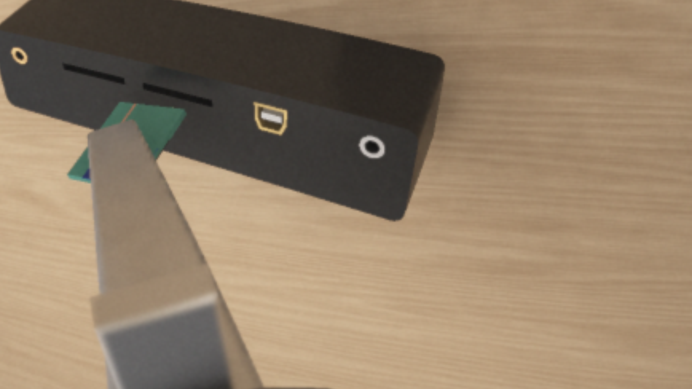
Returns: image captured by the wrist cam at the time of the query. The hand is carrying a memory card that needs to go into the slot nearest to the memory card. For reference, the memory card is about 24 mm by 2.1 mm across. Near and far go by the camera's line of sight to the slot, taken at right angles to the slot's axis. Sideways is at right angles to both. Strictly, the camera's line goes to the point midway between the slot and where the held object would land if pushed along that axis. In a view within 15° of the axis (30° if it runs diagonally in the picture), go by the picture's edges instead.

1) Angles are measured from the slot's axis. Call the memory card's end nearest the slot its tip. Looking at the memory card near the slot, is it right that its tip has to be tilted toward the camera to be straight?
No

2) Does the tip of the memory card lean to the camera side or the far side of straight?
It leans to the camera side, by 6°.

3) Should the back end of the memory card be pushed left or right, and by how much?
Left, 5°

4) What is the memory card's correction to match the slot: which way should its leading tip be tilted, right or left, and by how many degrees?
Right, 5 degrees

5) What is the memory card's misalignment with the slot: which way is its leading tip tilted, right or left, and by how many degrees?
Left, 5 degrees

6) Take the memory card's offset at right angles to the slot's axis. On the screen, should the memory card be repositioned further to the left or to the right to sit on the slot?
It should be repositioned further to the right.

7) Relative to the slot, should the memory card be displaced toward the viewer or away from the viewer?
Toward the viewer

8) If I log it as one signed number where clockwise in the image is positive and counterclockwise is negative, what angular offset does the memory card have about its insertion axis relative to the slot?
-11°

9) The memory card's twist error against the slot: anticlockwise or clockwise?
The twist error is anticlockwise.
